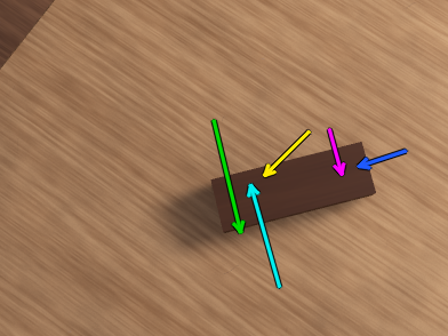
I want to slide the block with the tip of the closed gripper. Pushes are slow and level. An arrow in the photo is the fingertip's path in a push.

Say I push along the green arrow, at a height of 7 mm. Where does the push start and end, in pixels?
From (213, 120) to (240, 231)

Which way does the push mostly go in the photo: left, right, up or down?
down

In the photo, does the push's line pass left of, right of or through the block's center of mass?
Left of it

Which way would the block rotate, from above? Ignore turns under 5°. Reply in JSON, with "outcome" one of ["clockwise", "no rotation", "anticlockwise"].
{"outcome": "anticlockwise"}
